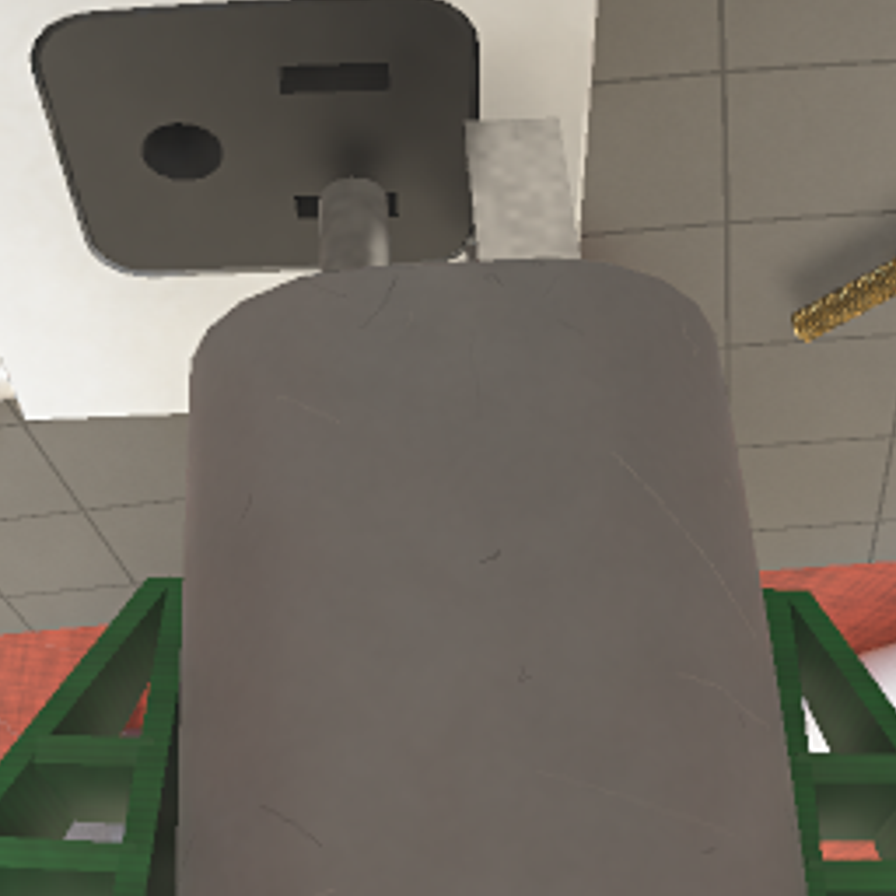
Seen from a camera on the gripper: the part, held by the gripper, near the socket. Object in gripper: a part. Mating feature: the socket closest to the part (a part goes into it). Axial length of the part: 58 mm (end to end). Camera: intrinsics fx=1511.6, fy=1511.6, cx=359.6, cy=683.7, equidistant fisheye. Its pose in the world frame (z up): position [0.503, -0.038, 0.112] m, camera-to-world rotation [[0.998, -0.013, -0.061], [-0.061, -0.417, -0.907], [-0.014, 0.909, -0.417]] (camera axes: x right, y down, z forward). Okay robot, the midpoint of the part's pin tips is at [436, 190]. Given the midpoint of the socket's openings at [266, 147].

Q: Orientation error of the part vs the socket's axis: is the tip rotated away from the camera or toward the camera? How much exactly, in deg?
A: 0°

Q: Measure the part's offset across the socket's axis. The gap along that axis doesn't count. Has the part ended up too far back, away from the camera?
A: Yes

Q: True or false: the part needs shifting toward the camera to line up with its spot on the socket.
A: True

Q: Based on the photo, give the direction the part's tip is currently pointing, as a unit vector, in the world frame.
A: [-0.04, 0.00, -1.00]

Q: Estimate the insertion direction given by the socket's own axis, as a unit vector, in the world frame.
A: [0.00, 0.00, -1.00]

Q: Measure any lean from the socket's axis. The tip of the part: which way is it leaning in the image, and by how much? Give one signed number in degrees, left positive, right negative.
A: 2°

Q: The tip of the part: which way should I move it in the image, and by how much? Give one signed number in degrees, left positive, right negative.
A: -2°

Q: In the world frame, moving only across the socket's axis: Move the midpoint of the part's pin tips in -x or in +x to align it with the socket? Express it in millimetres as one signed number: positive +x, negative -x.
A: -11.6

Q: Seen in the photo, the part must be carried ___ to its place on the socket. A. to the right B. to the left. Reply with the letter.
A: B

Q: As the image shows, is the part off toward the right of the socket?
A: Yes

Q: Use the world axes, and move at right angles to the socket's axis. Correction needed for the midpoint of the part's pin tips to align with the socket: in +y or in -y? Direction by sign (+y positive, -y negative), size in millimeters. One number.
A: +3.7

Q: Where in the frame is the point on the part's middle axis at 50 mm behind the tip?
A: [486, 884]

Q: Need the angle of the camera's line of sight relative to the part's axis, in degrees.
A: 47°

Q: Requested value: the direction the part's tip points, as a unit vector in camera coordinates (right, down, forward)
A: [-0.03, -0.91, 0.42]

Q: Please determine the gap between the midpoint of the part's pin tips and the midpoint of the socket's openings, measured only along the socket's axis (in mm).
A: 1.2 mm

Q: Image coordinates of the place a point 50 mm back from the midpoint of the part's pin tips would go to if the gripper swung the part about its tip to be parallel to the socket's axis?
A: [446, 886]

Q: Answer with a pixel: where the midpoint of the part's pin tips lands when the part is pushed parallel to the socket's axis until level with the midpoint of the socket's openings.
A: [436, 179]
